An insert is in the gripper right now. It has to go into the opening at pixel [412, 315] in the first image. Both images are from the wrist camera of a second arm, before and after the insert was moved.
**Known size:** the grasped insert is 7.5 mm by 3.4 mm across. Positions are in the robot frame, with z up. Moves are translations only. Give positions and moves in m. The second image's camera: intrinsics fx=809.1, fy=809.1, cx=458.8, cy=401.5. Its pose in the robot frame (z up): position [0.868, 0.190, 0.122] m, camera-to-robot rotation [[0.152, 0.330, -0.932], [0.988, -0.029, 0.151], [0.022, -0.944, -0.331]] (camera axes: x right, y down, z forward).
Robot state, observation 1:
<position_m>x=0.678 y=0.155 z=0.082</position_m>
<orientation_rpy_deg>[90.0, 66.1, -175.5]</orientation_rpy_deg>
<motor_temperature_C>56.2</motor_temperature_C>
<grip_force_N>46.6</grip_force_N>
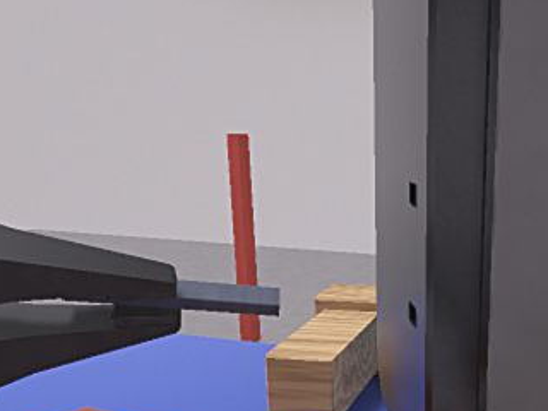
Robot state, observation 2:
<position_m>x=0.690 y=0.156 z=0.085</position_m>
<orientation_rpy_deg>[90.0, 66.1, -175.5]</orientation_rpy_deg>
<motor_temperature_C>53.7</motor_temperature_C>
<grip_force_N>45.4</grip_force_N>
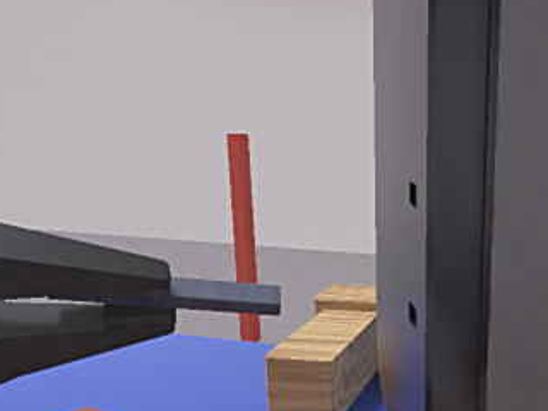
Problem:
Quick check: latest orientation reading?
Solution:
[90.0, 66.1, -175.5]

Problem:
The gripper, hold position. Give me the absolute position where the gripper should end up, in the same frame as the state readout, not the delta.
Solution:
x=0.690 y=0.156 z=0.085
